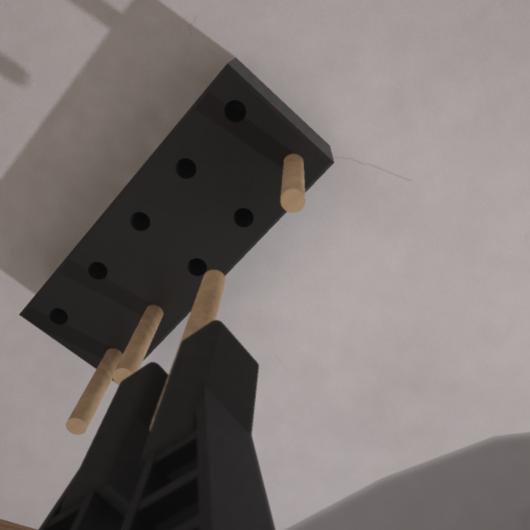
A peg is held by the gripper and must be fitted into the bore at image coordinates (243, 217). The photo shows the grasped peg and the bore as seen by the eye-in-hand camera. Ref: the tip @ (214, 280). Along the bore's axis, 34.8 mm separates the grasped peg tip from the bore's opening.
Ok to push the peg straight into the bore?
No. Shift the peg 3.3 mm to the right and 8.0 mm toward the viewer. Then push it straight in.
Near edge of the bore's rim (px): (246, 208)
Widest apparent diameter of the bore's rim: 20 px
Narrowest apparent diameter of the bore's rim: 19 px
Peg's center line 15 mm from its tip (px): (206, 304)
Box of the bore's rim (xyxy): [233, 208, 253, 227]
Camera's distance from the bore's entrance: 19.2 cm
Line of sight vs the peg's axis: 26°
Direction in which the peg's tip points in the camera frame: [0.02, -0.39, 0.92]
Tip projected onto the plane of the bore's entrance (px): (227, 236)
